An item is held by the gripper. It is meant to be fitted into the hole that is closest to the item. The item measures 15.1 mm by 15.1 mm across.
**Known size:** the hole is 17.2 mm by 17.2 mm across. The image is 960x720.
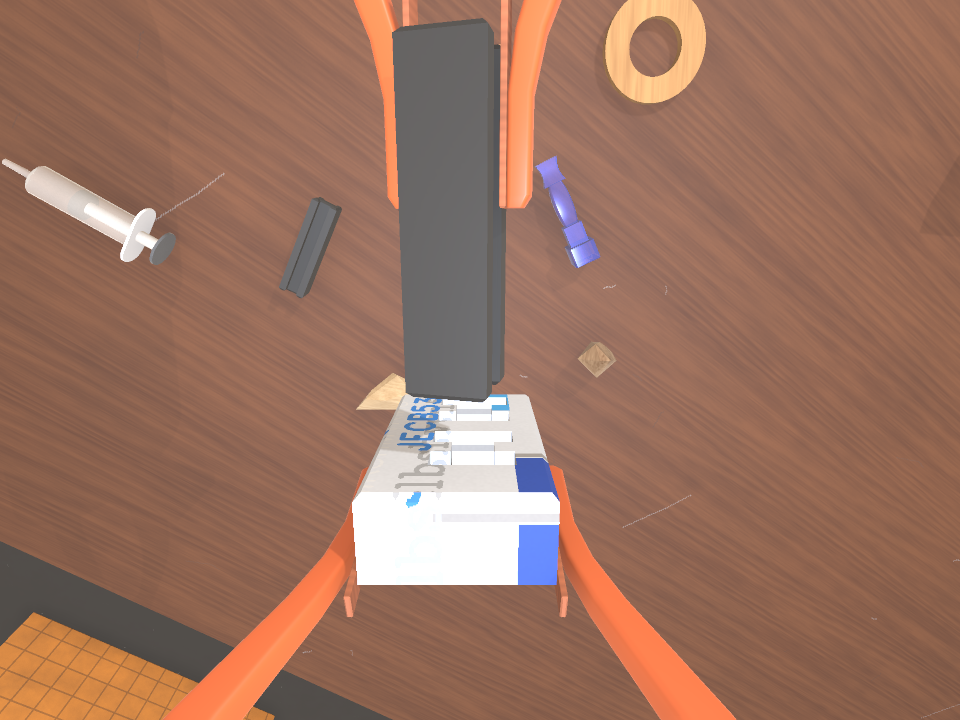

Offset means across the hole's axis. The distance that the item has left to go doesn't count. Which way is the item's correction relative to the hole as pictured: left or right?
Right
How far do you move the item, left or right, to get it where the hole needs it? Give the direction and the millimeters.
2.9 mm right
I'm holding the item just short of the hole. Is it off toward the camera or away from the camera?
It's off toward the camera.
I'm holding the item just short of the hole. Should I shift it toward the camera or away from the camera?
I should shift it away from the camera.
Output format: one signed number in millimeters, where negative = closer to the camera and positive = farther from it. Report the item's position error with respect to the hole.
-5.0
